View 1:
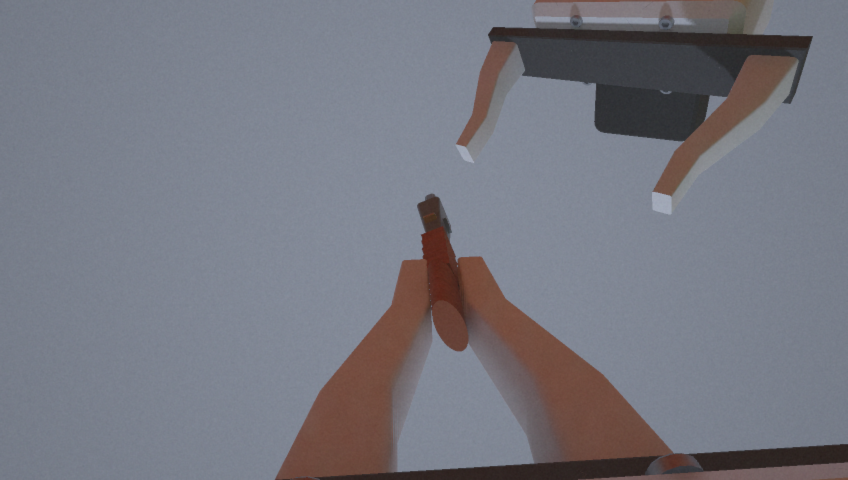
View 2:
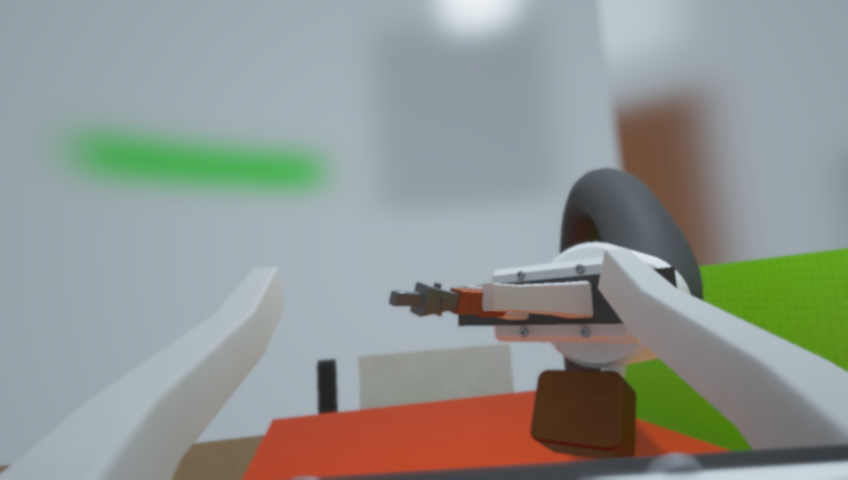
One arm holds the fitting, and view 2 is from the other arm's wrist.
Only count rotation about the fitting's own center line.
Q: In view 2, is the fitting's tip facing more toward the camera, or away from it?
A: toward

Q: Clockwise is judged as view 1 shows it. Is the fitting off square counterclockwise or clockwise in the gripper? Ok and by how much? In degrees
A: counterclockwise, 20°

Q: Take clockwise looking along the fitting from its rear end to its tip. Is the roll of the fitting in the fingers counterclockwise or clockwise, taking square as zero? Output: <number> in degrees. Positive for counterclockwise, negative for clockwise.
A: 20
